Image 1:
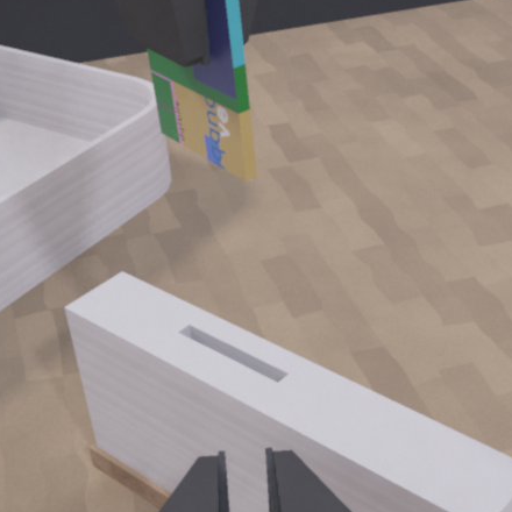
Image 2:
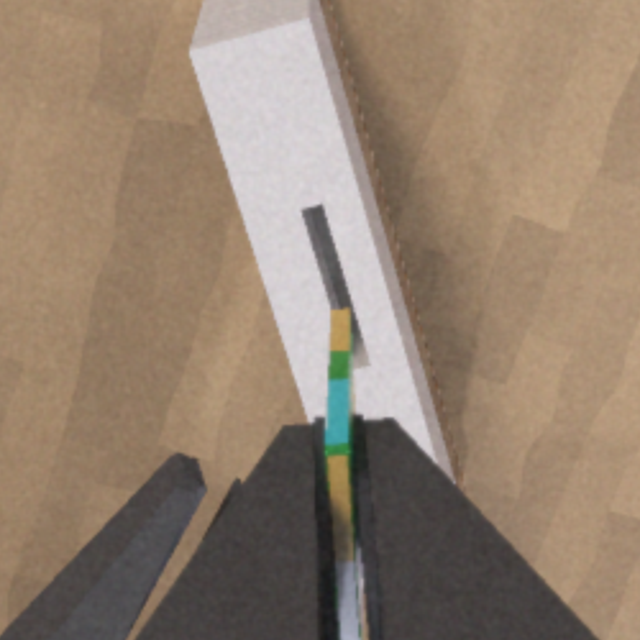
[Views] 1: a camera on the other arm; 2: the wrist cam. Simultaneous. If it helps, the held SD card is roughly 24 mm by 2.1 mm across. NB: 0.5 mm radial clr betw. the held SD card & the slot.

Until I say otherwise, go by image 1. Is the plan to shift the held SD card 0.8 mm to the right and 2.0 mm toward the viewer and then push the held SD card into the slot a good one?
No. Tilt the held SD card's back end 2° to the right, pivoting on its leading end. Turn it 12° anticlockwise, as seen from its back end. Then make that move, and slide it straight in.
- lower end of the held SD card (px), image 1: [207, 154]
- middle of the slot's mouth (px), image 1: [231, 352]
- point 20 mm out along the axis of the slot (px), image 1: [222, 261]
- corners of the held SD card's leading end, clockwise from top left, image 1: [161, 134], [171, 129], [257, 177], [246, 182]
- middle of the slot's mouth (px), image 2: [336, 289]
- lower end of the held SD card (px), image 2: [346, 406]
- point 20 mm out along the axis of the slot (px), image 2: [340, 351]
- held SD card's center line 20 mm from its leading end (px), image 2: [345, 496]
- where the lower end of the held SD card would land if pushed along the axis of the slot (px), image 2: [338, 274]
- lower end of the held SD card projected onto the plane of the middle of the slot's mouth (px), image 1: [226, 346]

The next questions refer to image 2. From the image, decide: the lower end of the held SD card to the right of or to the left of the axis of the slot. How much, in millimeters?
0.4 mm right
